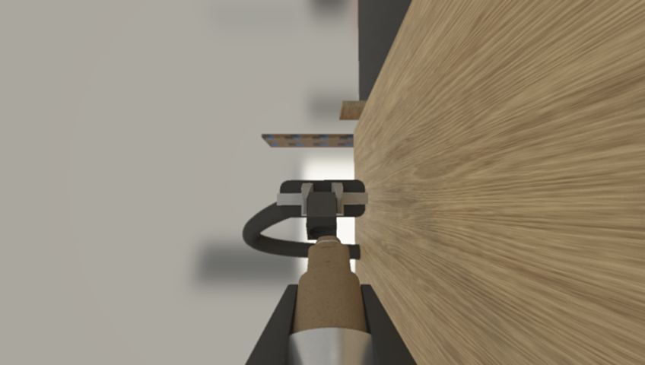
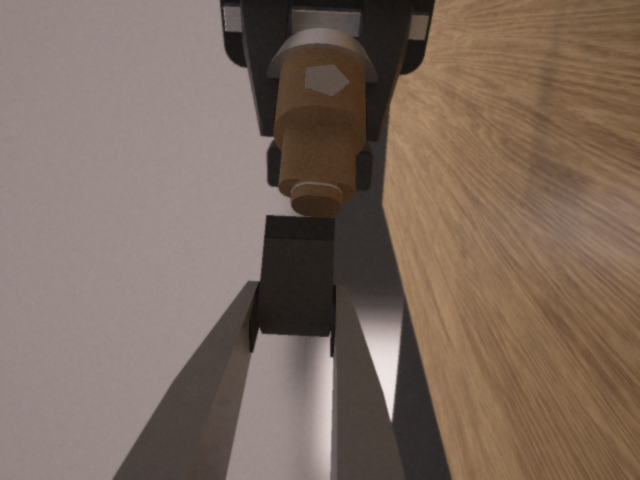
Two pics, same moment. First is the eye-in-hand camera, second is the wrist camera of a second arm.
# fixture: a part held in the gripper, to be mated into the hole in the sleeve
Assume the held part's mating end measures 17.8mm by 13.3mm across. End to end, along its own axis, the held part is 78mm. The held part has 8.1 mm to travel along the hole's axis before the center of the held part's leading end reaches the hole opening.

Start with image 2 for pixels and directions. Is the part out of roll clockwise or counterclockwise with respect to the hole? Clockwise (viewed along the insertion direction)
counterclockwise
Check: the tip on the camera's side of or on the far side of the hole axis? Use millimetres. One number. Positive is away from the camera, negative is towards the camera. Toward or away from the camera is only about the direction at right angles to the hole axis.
0
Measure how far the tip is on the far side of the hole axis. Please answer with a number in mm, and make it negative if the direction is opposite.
0
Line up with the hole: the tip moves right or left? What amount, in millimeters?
5 mm left
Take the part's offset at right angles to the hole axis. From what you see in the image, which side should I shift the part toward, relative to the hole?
The left
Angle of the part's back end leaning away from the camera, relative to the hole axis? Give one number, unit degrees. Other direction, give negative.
+9
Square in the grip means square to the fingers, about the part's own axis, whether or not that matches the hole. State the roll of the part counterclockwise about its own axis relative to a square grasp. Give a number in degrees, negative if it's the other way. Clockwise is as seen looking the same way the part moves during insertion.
+4
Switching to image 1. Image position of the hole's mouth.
(321, 233)
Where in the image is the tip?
(328, 242)
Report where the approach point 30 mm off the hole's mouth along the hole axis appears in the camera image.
(321, 272)
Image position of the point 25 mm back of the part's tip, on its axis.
(328, 273)
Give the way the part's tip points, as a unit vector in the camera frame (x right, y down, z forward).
[0.02, -0.52, 0.85]
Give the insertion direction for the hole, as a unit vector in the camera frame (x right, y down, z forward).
[0.02, -0.65, 0.76]
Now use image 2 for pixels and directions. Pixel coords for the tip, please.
(316, 206)
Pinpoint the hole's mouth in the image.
(300, 227)
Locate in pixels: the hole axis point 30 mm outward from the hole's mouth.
(305, 151)
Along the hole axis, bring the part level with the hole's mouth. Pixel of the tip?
(315, 228)
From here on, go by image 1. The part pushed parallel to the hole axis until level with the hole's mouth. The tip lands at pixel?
(328, 232)
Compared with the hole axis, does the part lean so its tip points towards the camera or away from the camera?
away
